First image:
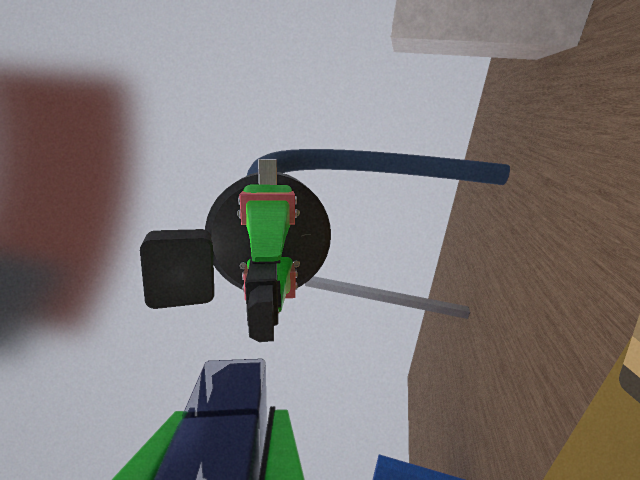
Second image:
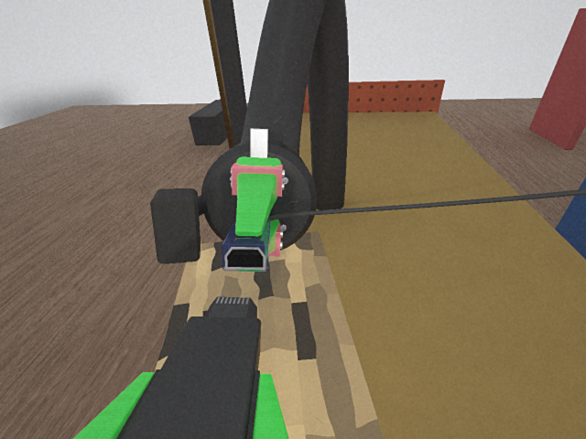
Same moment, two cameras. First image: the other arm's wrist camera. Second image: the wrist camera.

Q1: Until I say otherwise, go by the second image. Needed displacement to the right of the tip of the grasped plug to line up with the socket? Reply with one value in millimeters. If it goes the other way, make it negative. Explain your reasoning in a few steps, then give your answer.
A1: Tip at [233, 308], socket at [245, 258]
Gap along the axis ≈ 32.8 mm
Pushed straight in, it lands at [245, 262]
Its miss has a component of 1.4 px to the right
Scale that way ≈ 2.43 px/mm
Offset = 1.4 / 2.43 = 0.6 mm
=> -0.6
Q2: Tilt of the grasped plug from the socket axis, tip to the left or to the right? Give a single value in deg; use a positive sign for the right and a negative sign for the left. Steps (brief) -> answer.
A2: Tip at [233, 308]
30 mm back along its center line: [208, 387]
If it were straight, that would be at [212, 393]
The difference has a component of 4.5 px to the left
At about 4.96 px/mm, that's 4.5 / 4.96 = 0.9 mm
Its tail end leans asin(0.9 / 30) = 2° that way, so its tip points to the right
=> +2
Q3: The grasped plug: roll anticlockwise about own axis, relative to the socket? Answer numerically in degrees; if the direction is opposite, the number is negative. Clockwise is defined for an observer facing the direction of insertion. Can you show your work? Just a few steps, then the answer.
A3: Across its tip, its midline runs from [210, 307] to [257, 309]
Matched to the socket, that would run from [210, 308] to [257, 308]
So it's rolled about 1° clockwise
=> -1
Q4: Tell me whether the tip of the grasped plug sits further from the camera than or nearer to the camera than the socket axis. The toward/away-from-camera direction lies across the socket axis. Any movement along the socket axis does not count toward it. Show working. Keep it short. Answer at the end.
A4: The second image: tip at [233, 308], socket at [245, 258]
The first image: tip at [260, 322], socket at [237, 397]
Let g be the gap along the axis, d the offset away from the second image's camera, and s the offset to the right in the second image
s ≈ 0.6 mm
In the second image it looks 15.4 mm out along the axis: 0.42 g + 0.91 d - 0.01 s = 15.4
In the first image it looks 21.5 mm out along the axis: 0.65 g + 0.34 d - 0.68 s = 21.5
Solving: g = 32.8 mm, d = 1.8 mm
=> Further
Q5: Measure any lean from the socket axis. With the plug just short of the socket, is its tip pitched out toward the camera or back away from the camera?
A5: Back away from the camera
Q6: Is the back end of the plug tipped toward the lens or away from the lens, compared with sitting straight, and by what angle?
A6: Toward the lens, 3°
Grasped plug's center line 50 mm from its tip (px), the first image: [265, 268]
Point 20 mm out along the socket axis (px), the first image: [249, 345]
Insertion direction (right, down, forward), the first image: [0.09, 0.23, -0.97]
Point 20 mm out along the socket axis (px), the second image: [238, 282]
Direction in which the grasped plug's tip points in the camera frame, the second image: [-0.04, -0.23, 0.97]
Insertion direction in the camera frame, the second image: [-0.05, -0.28, 0.96]
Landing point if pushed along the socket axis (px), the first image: [246, 397]
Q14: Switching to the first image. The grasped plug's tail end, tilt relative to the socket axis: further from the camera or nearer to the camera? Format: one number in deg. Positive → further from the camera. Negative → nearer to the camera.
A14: 0
